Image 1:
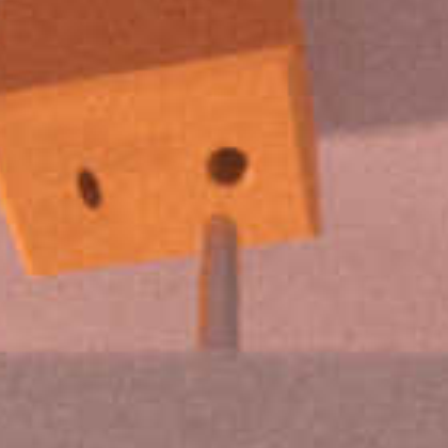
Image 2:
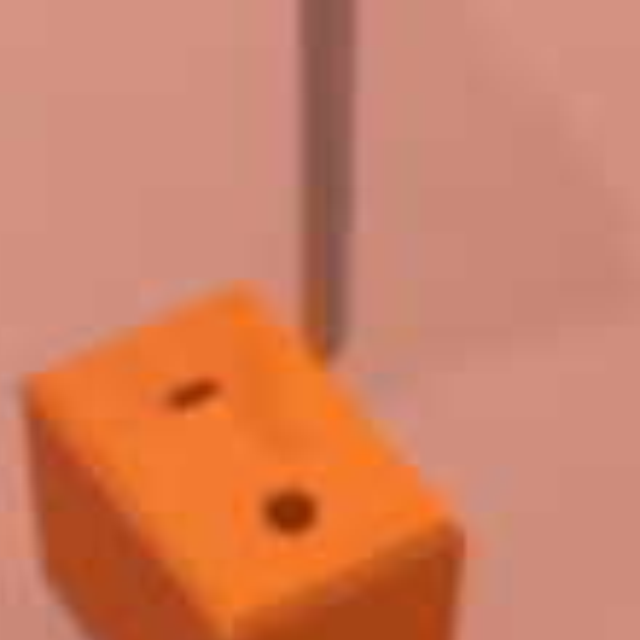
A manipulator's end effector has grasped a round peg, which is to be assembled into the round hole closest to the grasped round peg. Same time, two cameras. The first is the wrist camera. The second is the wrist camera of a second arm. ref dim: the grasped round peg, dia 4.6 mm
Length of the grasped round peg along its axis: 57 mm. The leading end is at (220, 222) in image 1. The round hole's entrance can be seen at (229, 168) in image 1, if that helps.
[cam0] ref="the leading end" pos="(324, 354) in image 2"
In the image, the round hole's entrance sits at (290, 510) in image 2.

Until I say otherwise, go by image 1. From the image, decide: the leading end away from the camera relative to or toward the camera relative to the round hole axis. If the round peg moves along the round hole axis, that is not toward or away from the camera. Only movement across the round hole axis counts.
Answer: toward
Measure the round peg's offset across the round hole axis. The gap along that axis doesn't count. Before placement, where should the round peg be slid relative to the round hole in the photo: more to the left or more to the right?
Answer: It should be slid more to the right.
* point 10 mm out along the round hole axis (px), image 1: (227, 214)
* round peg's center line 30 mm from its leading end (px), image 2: (327, 42)
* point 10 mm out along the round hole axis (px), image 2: (292, 427)
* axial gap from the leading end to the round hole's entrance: 16 mm
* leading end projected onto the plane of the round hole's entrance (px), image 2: (320, 495)
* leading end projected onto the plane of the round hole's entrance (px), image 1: (222, 143)
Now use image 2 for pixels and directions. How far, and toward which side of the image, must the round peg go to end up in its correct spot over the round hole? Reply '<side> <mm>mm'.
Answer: left 3mm
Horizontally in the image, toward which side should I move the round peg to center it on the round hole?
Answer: The left.
